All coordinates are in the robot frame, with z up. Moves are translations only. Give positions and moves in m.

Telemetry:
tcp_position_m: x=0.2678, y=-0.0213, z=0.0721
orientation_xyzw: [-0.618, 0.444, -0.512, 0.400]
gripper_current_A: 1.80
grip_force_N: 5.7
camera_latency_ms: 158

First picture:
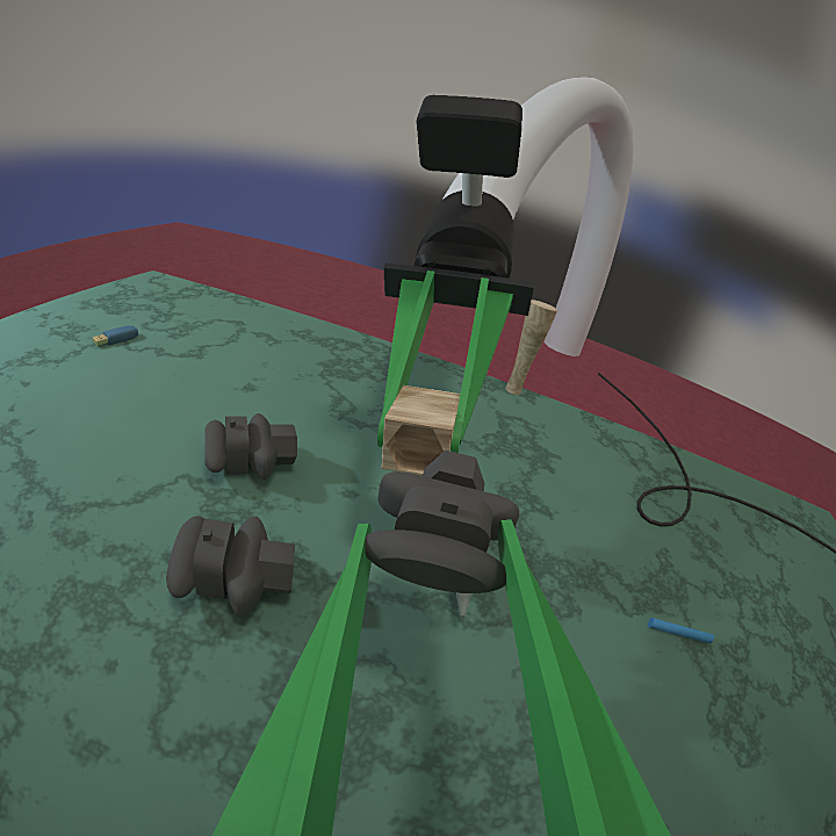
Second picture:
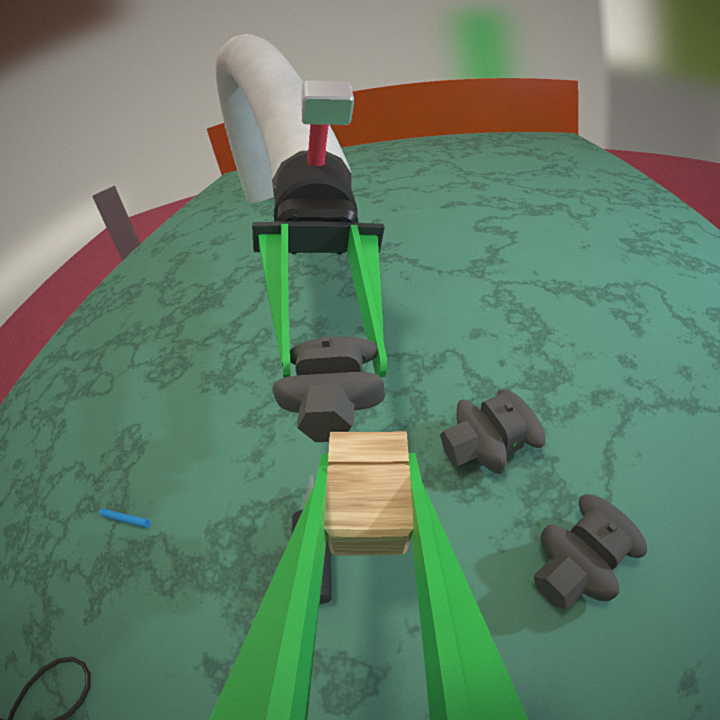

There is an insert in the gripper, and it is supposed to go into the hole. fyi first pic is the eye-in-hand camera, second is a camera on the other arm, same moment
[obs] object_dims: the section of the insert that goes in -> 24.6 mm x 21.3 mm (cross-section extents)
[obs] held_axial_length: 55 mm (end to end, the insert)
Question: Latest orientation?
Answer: [-0.618, 0.444, -0.512, 0.400]

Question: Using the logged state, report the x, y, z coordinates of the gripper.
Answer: x=0.2678, y=-0.0213, z=0.0721
